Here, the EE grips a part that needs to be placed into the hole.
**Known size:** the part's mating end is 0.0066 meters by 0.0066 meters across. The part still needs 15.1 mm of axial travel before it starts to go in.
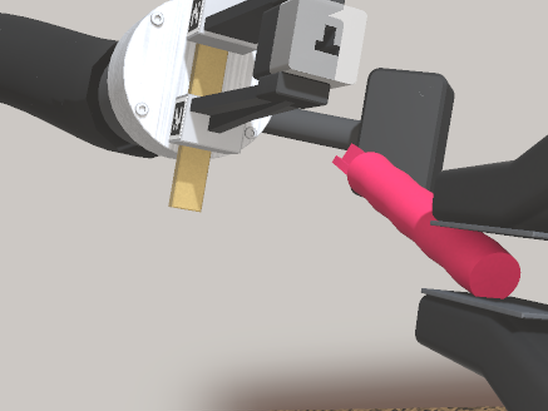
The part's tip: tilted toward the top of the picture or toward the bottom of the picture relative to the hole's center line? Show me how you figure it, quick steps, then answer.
Tip at (348, 156)
50 mm back along its center line: (452, 242)
If it were straight, that would be at (466, 152)
The difference has a component of 86.9 px toward the bottom of the picture
At about 5.04 px/mm, that's 86.9 / 5.04 = 17.2 mm
Its tail end leans asin(17.2 / 50) = 20° that way, so its tip points toward the top of the picture
Final answer: up
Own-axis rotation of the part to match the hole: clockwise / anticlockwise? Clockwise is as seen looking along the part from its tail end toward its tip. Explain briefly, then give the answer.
Across its tip, its midline runs from (340, 167) to (355, 145)
Matched to the hole, that would run from (343, 168) to (352, 144)
So it's rolled about 16° clockwise
Final answer: anticlockwise
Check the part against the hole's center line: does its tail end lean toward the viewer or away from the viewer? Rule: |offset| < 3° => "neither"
toward
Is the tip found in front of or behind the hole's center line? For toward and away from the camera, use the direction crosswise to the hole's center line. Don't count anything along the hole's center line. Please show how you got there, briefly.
Tip at (348, 156), hole at (328, 39)
Gap along the axis ≈ 15.1 mm
Pushed straight in, it lands at (322, 157)
Its miss has a component of 26.9 px toward the viewer
Scale that way ≈ 3.37 px/mm
Offset = 26.9 / 3.37 = 8.0 mm
Final answer: in front
